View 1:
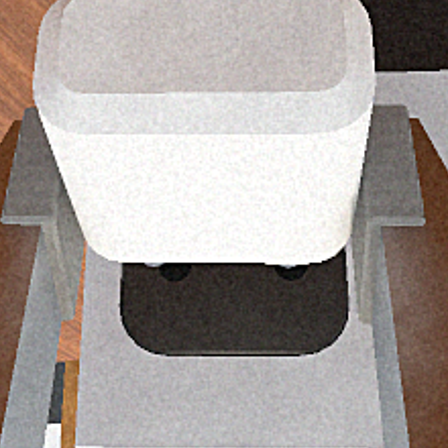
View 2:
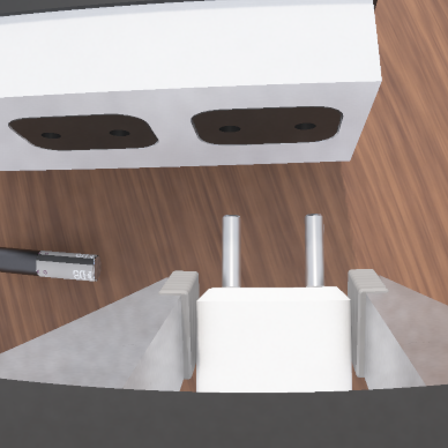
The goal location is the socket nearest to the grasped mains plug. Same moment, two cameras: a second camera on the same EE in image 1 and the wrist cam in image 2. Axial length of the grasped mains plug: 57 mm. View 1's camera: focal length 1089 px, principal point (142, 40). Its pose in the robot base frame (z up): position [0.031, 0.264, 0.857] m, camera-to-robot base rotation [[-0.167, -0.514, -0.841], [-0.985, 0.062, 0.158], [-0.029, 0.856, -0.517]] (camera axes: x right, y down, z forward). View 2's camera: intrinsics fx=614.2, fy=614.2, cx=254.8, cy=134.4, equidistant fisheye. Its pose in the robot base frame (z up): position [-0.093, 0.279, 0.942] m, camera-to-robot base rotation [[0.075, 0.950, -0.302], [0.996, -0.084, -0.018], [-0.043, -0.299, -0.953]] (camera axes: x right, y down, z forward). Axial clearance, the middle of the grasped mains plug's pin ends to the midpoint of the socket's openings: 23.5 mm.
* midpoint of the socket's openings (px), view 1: (232, 265)
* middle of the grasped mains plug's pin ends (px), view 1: (220, 253)
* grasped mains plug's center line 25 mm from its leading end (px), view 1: (213, 178)
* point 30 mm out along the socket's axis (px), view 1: (222, 192)
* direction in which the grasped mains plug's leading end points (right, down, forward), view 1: [0.10, 0.54, 0.84]
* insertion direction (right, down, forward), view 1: [0.12, 0.52, 0.85]
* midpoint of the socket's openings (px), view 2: (267, 127)
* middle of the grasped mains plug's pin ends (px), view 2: (272, 215)
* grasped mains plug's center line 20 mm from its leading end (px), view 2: (273, 302)
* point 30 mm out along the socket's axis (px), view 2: (271, 247)
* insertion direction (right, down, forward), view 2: [-0.02, -0.95, 0.30]
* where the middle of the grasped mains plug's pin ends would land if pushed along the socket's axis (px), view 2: (269, 119)
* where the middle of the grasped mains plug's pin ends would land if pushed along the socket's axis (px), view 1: (228, 304)

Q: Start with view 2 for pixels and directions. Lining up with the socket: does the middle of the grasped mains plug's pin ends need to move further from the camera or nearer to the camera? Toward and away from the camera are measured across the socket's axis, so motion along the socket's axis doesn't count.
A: further

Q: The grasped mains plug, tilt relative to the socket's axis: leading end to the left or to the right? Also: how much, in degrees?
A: 1 deg right

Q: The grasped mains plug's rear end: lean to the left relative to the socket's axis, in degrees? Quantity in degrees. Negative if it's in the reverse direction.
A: 1

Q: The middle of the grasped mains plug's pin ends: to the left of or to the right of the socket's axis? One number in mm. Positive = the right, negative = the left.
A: 1
